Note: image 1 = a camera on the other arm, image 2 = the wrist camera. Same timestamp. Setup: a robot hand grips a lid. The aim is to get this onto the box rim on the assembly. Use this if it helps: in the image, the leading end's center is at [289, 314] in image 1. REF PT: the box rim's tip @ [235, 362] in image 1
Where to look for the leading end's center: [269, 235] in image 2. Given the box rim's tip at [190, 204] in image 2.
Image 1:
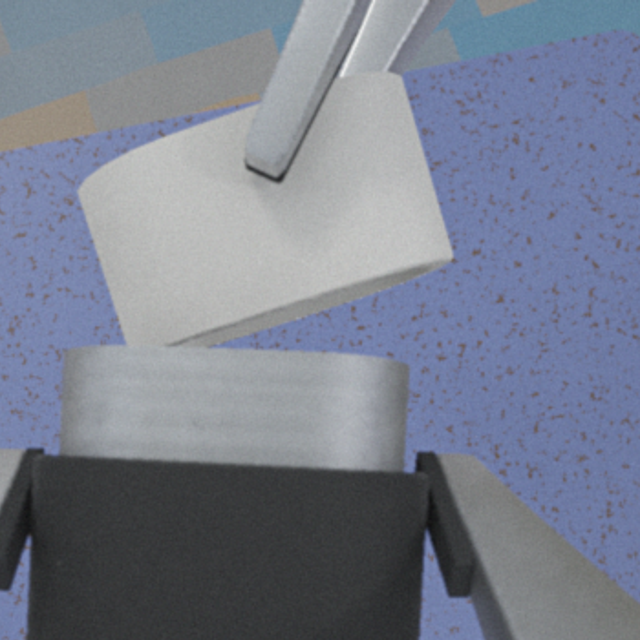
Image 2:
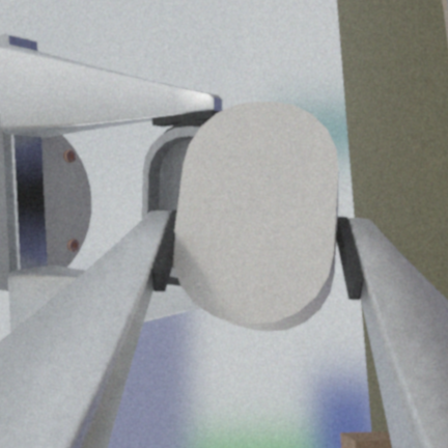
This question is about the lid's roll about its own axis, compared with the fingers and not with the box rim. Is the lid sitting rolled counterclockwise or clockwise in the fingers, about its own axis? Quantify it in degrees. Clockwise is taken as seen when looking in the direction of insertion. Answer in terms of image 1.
Clockwise, 3°

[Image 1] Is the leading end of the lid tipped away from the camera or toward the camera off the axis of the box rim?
Away

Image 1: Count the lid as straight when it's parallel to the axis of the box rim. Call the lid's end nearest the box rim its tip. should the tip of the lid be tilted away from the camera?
no
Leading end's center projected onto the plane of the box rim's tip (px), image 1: [286, 380]
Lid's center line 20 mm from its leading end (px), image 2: [256, 209]
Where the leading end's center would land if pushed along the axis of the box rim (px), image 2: [272, 230]
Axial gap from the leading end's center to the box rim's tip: 8.4 mm

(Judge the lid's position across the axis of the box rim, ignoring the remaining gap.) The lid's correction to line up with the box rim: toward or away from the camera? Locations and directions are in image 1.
Toward
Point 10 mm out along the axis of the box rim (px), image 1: [240, 267]
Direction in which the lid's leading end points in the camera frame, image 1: [0.30, 0.95, 0.08]
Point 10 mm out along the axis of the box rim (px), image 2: [180, 207]

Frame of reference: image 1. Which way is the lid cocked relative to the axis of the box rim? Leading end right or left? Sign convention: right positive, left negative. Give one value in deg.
20

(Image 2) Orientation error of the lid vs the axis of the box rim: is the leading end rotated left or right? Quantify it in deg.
Right, 4°

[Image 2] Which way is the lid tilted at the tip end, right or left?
Right

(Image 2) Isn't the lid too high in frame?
No
